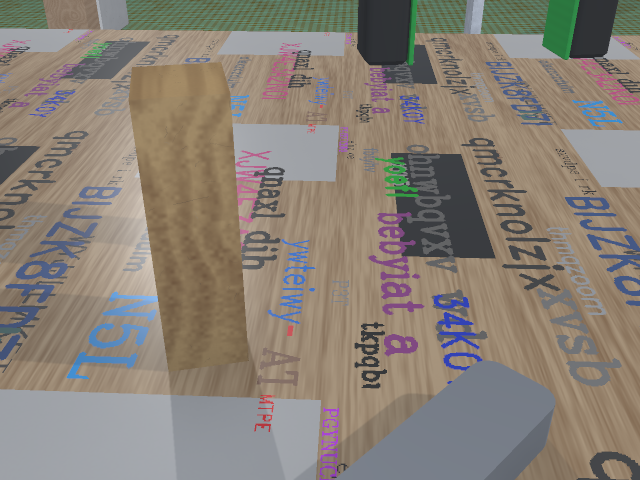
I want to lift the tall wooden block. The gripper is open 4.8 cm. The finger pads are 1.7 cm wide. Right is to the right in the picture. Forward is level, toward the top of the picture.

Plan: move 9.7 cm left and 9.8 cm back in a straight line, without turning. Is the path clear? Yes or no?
No
